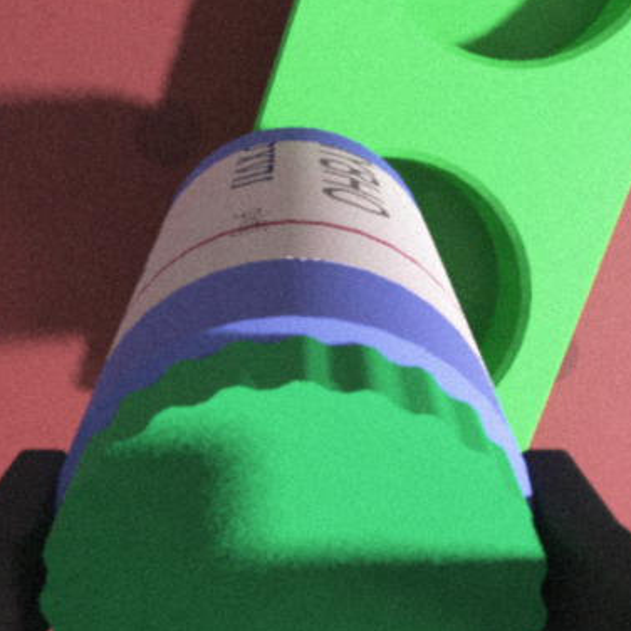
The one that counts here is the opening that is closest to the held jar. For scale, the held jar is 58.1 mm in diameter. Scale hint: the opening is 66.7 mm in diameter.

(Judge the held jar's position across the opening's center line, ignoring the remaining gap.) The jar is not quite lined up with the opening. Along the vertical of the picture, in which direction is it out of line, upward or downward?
Upward
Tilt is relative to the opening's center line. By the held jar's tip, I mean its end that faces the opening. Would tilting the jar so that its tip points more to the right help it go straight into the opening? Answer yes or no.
no
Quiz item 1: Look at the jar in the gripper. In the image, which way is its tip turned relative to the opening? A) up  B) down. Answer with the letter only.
A
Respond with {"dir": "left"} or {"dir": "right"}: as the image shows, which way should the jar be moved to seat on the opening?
{"dir": "right"}
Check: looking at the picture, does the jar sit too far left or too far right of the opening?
Too far left
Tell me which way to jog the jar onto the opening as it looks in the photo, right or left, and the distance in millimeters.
Right, 22.5 millimeters
